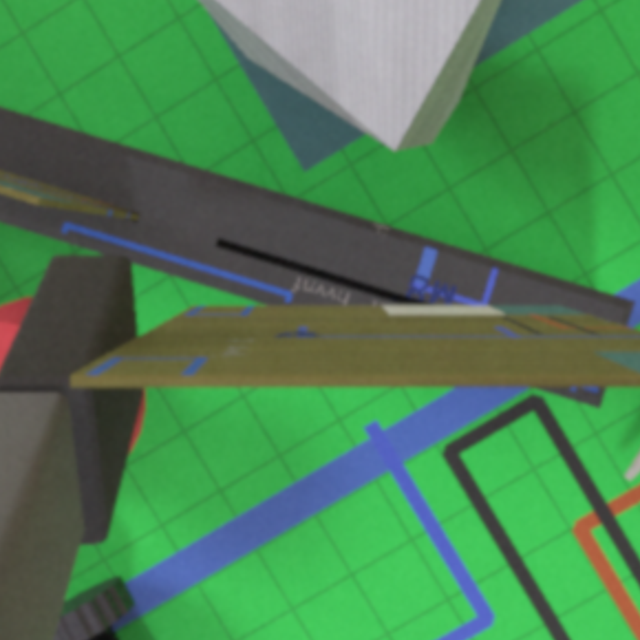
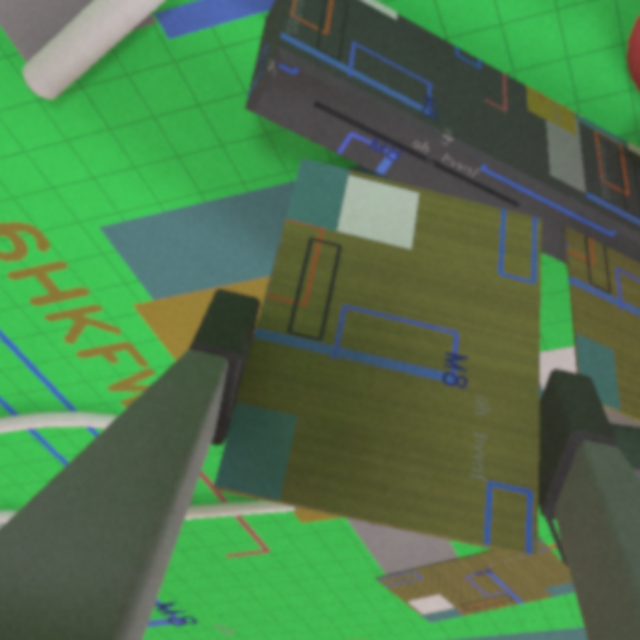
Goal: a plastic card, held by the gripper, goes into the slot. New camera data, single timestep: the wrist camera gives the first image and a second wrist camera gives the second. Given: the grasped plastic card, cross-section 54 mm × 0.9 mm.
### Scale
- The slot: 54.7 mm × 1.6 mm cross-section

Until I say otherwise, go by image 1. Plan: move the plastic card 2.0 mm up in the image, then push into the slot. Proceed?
No. Swing the plastic card's rear end 4° left, pivoting on its tip. Twist it 17° clockwise, as seen from its rear end. Then make that move, and push it straight in.
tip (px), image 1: [375, 308]
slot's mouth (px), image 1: [378, 292]
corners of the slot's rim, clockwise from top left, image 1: [222, 238], [540, 336], [537, 346], [219, 248]
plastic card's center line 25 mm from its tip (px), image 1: [384, 320]
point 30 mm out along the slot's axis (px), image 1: [375, 298]
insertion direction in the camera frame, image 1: [0.06, -0.07, 1.00]
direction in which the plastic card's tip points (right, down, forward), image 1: [0.00, -0.09, 1.00]
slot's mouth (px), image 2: [421, 156]
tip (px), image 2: [422, 189]
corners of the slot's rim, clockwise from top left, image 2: [318, 102], [519, 202], [515, 206], [315, 107]
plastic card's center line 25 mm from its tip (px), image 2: [412, 268]
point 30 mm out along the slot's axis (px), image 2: [417, 248]
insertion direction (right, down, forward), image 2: [0.04, -0.79, 0.61]
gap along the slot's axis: 13.6 mm
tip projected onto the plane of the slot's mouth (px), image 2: [424, 150]
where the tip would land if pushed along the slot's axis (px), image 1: [377, 304]
